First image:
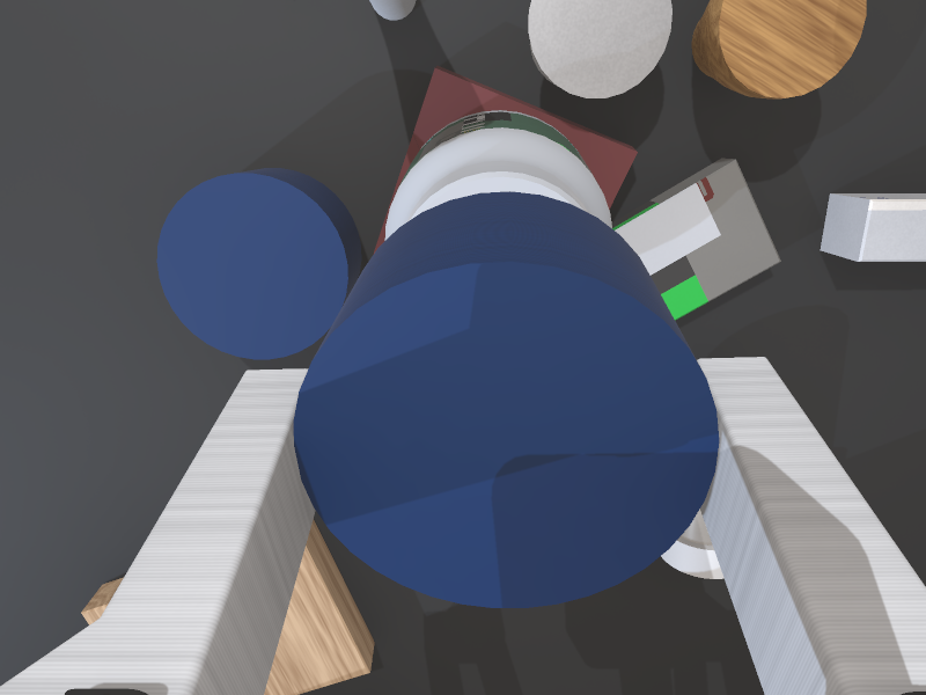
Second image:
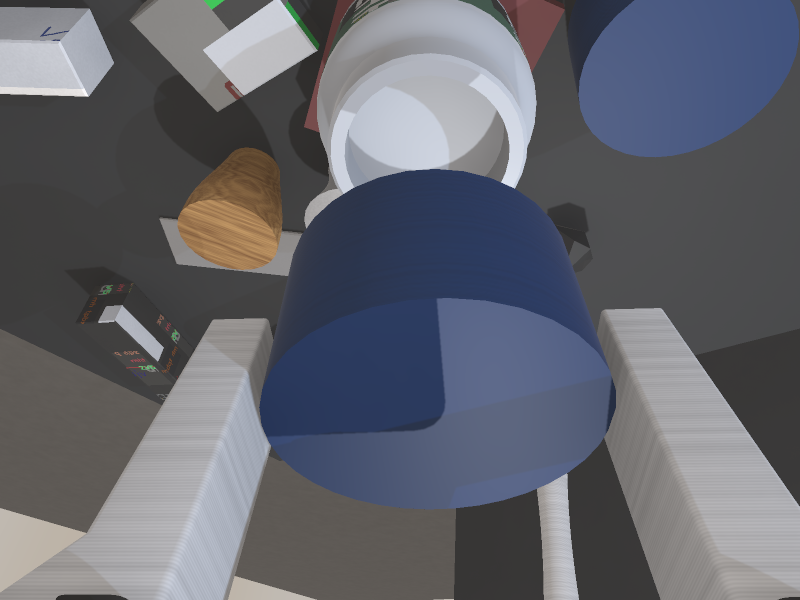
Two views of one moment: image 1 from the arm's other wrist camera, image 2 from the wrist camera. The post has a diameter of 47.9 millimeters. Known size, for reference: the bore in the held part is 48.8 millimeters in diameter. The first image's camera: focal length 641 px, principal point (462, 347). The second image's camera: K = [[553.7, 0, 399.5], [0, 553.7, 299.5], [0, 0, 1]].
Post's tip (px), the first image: (499, 279)
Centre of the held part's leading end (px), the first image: (502, 348)
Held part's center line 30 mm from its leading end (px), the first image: (501, 460)
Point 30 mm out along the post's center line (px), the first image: (500, 339)
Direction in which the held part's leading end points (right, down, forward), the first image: [0.06, -0.46, 0.88]
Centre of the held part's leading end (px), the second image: (428, 290)
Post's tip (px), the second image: (426, 158)
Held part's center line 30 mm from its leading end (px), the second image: (436, 425)
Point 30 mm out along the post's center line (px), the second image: (428, 231)
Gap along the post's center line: 42 mm
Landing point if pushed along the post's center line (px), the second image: (426, 175)
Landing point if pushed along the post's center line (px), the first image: (499, 259)
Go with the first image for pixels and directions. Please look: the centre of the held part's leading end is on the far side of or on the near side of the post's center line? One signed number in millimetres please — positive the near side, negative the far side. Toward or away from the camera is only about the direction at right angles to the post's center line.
5
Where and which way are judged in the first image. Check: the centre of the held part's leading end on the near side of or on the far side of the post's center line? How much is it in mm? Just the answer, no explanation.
Near side, 5 mm
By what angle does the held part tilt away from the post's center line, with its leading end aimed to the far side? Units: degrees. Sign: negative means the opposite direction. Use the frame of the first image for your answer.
0
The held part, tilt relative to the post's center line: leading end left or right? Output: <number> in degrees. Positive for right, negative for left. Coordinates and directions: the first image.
1
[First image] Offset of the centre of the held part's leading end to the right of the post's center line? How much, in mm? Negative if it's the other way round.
0
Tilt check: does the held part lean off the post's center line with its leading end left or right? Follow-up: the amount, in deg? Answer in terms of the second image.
Left, 1°
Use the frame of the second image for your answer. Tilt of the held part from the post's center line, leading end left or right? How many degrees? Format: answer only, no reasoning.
Left, 1°
